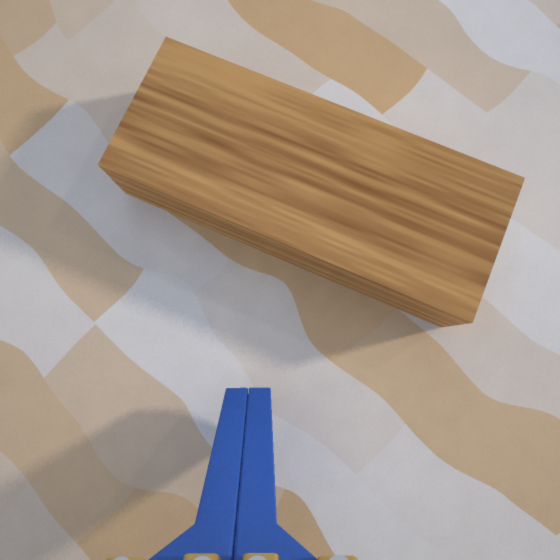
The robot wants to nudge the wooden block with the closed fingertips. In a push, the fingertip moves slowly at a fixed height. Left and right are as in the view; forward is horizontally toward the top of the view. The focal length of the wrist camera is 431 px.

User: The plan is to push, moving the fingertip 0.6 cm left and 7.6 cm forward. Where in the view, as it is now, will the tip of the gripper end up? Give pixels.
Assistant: (232, 172)

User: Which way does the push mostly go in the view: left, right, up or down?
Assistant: up

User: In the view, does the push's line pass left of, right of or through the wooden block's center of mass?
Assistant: Left of it

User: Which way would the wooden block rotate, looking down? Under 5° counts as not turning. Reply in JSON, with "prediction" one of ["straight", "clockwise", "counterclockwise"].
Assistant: {"prediction": "clockwise"}

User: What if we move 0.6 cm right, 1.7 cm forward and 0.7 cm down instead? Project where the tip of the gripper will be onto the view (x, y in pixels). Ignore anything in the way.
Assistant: (271, 353)

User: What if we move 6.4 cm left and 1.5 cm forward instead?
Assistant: (41, 358)
